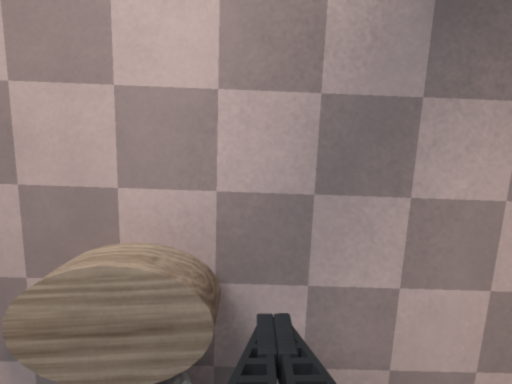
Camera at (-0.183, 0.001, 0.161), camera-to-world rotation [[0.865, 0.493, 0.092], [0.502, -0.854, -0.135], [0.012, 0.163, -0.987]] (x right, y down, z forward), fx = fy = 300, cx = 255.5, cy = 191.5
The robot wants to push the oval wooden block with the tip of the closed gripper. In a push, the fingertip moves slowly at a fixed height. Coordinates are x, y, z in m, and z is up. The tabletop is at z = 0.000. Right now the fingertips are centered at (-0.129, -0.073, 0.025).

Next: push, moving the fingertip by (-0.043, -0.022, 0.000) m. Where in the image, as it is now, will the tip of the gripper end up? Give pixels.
(176, 322)

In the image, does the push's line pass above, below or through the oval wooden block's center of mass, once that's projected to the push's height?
Through it

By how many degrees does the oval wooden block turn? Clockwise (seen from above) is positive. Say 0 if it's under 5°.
0

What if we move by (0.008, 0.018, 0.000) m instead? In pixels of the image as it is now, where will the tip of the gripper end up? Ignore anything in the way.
(305, 304)
